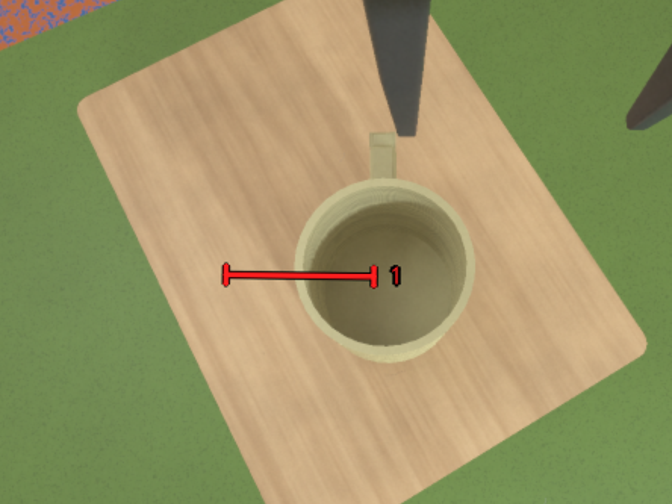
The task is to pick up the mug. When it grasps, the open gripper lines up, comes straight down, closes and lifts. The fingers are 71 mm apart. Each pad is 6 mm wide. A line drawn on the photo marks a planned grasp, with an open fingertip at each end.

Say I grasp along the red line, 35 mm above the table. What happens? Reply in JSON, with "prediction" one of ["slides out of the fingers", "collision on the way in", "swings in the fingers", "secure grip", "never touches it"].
{"prediction": "secure grip"}
